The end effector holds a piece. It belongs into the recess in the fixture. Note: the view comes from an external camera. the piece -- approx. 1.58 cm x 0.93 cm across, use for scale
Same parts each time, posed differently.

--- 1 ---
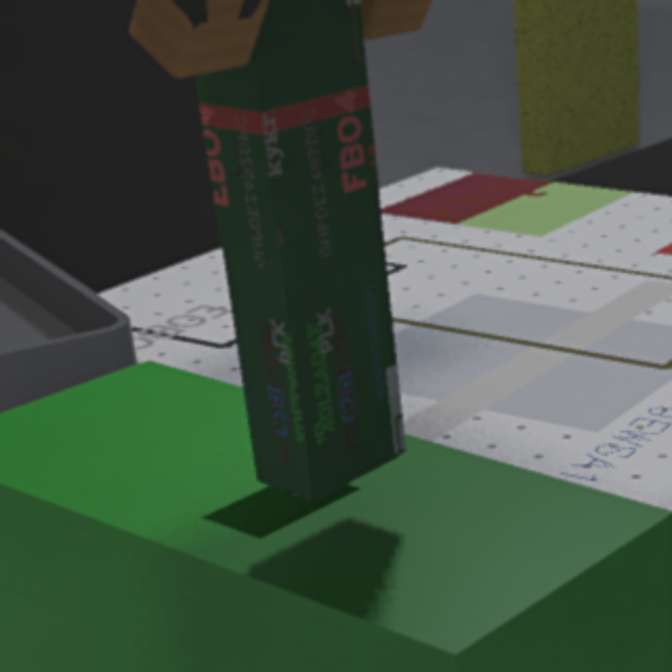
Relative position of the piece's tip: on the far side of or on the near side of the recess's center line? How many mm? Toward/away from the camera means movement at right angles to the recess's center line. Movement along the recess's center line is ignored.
7.5 mm to the near side

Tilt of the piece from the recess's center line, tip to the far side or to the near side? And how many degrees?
1° to the far side
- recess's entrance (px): [282, 502]

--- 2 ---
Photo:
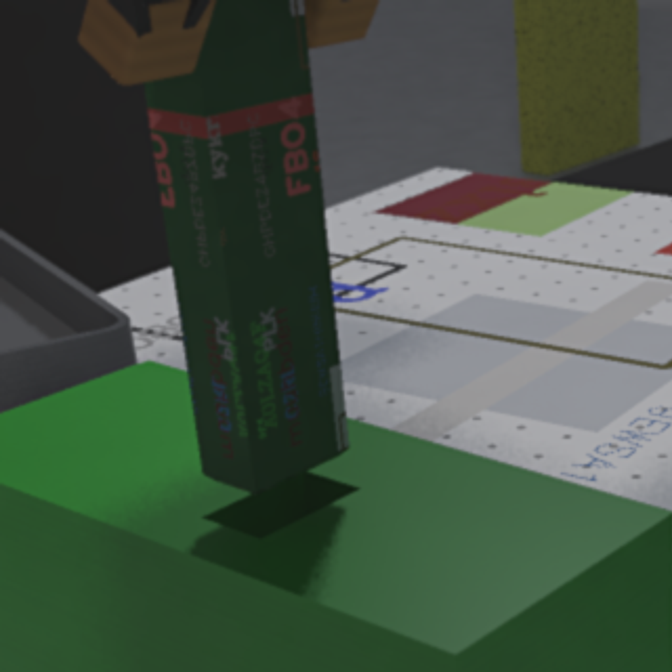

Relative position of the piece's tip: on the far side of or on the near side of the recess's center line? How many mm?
0.0 mm

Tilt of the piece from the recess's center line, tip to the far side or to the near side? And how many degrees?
0°
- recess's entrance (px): [282, 502]

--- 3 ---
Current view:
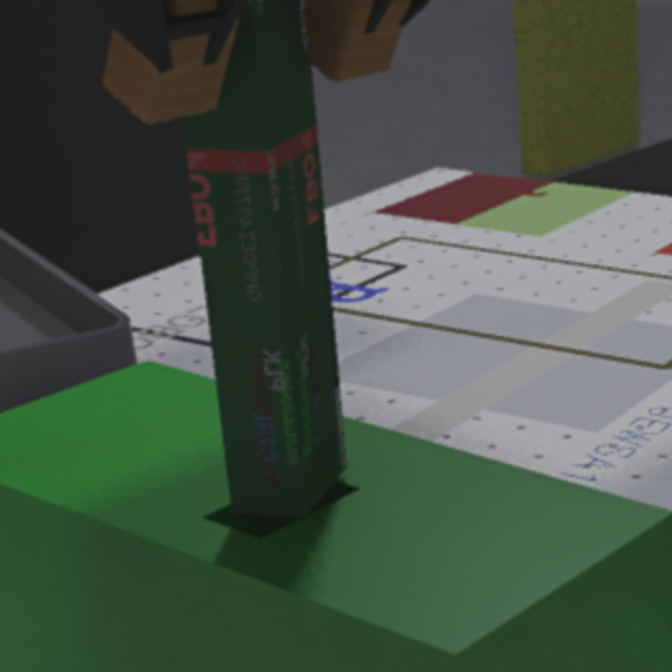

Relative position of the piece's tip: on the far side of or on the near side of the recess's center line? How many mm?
1.1 mm to the far side

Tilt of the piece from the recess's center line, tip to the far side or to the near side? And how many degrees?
1° to the near side
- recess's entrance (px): [282, 502]

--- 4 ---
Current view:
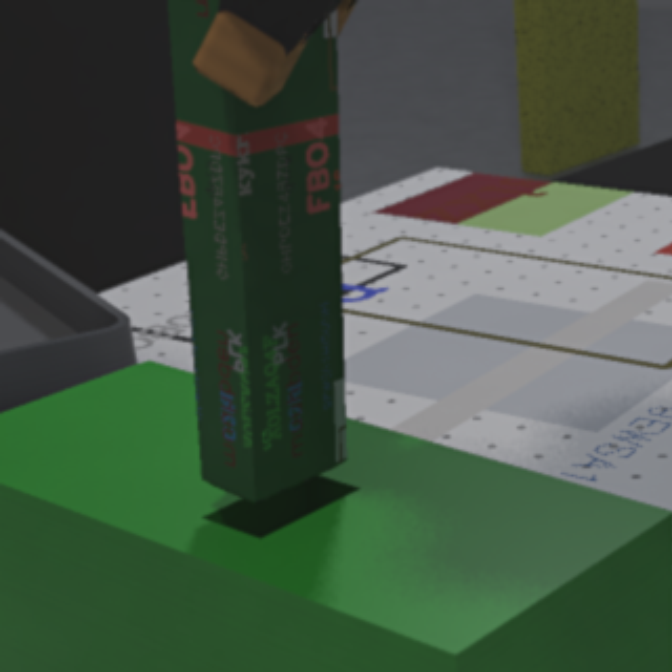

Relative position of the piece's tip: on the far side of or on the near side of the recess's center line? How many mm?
1.7 mm to the far side

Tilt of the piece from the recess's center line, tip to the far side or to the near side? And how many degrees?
2° to the far side
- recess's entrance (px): [282, 502]
